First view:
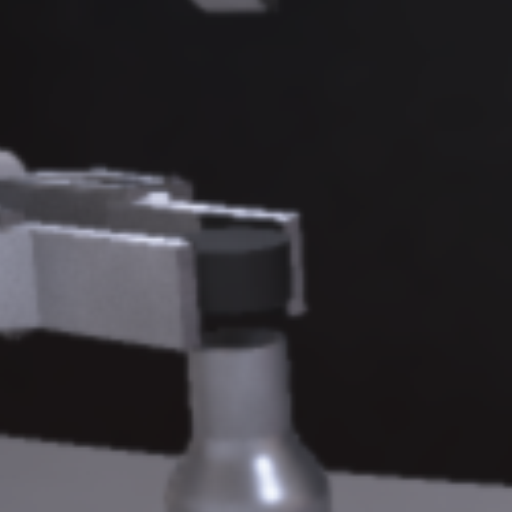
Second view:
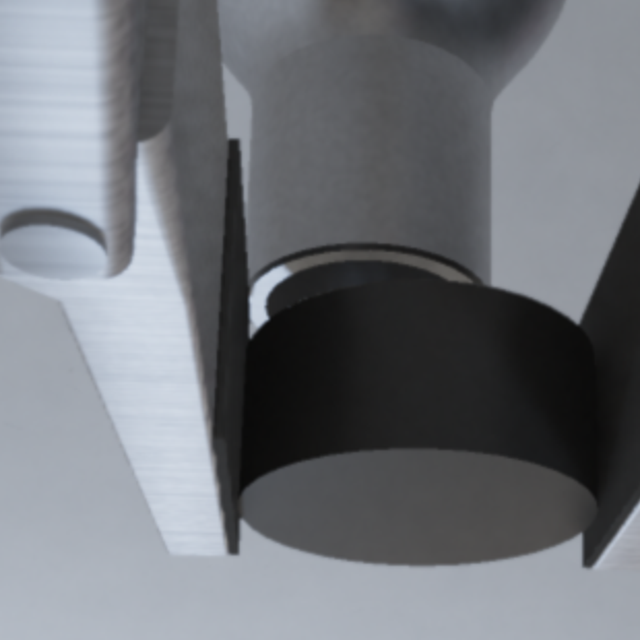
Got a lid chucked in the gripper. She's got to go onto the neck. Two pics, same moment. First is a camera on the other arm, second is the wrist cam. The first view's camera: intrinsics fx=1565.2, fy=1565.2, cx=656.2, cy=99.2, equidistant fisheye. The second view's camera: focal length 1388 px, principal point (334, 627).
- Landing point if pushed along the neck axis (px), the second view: (419, 283)
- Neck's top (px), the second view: (366, 310)
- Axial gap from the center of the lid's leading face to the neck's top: 6.9 mm
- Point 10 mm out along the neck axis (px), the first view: (233, 291)
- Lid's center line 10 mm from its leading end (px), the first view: (226, 253)
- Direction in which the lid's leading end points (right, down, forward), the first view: [0.01, 0.99, 0.10]
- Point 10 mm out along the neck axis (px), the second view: (363, 421)
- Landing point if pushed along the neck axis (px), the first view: (230, 331)
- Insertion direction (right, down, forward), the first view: [0.01, 0.99, 0.10]
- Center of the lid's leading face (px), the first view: (228, 299)
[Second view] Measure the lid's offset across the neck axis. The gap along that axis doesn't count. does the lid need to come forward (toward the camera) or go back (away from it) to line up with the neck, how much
back, 4.9 mm
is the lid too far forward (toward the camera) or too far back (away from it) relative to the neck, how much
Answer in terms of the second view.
too far forward, 4.9 mm
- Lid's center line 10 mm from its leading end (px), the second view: (416, 480)
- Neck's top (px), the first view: (236, 338)
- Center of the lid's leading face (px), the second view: (418, 362)
